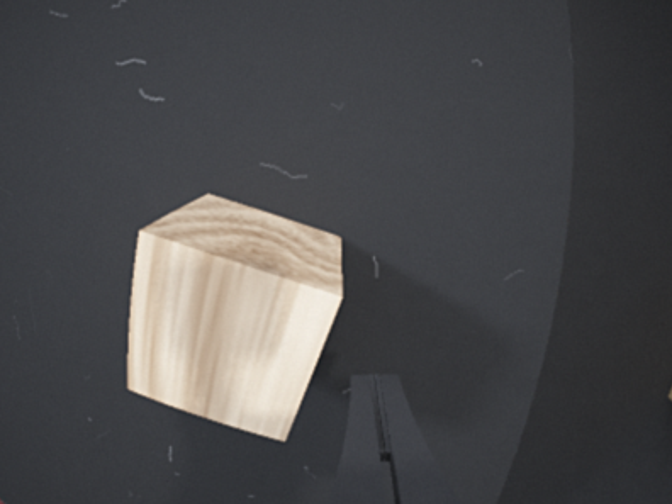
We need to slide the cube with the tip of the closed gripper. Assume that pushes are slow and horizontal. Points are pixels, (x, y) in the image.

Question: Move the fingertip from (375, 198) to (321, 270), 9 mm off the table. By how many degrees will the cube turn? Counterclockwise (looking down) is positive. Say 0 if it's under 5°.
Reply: -13

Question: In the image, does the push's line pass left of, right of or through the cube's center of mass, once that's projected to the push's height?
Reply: Right of it

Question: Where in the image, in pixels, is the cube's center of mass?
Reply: (238, 307)

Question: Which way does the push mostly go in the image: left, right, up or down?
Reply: down
